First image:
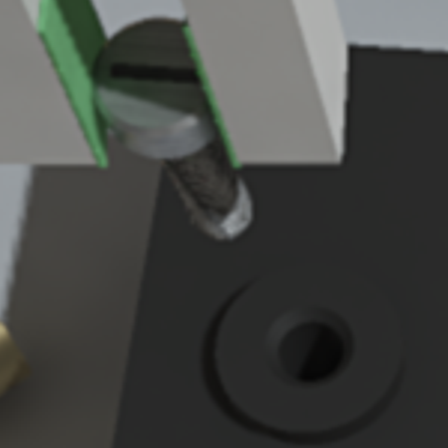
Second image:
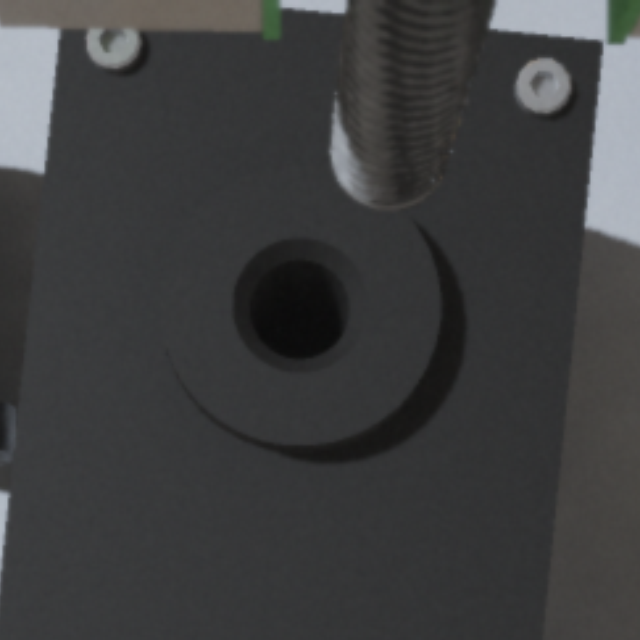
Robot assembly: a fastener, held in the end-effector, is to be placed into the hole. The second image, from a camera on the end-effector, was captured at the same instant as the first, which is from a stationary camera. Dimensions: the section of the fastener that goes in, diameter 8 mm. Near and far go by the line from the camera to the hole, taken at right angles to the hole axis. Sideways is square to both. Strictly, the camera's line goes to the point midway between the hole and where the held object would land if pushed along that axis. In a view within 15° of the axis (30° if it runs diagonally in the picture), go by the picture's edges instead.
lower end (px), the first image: [221, 211]
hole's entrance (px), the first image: [309, 346]
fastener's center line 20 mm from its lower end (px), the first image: [190, 147]
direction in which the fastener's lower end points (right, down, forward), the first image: [0.01, 0.26, 0.97]
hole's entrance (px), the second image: [300, 305]
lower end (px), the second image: [389, 156]
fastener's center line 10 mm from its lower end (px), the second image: [403, 84]
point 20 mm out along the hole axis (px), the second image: [306, 244]
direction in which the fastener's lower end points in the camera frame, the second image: [0.00, 0.11, 0.99]
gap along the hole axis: 0.0402 m
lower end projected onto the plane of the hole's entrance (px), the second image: [353, 304]
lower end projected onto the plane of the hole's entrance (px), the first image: [274, 348]

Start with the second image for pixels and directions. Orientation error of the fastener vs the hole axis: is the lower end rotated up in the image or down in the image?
down

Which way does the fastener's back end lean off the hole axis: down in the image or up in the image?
up

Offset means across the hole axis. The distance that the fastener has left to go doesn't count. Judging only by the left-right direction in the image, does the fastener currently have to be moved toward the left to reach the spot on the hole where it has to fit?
Yes

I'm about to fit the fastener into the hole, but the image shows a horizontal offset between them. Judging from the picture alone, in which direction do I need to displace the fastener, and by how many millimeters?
Left, 4.9 mm.

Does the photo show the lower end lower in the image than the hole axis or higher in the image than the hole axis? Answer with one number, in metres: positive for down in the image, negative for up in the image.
-0.0001
